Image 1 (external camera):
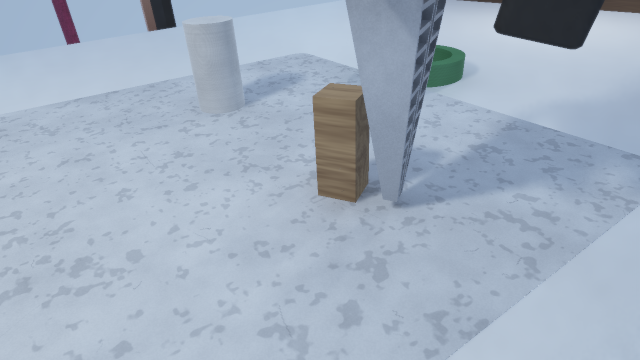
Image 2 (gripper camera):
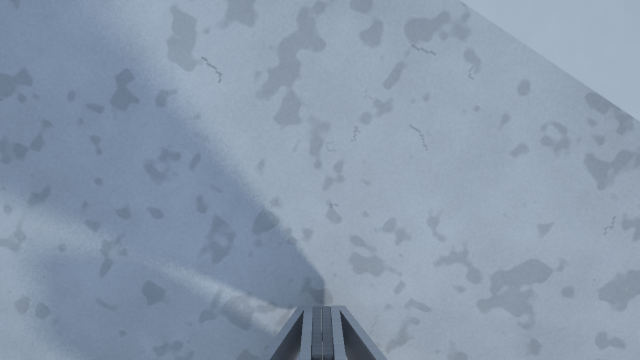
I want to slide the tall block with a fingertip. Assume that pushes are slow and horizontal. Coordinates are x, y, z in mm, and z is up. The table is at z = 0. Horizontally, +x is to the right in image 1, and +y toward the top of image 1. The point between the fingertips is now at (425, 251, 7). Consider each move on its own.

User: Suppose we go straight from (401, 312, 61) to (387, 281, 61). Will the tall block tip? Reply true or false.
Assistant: true

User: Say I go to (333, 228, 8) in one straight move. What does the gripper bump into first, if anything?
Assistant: The tall block
